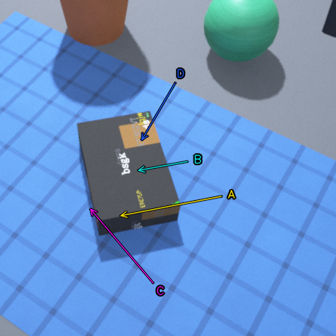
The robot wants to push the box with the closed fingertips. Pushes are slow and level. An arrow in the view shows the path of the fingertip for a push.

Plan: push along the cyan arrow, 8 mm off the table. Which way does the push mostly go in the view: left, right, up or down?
left

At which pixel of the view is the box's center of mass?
(125, 170)

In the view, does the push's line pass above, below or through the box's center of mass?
Through it

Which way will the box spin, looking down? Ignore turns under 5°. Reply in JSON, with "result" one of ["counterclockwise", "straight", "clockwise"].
{"result": "straight"}
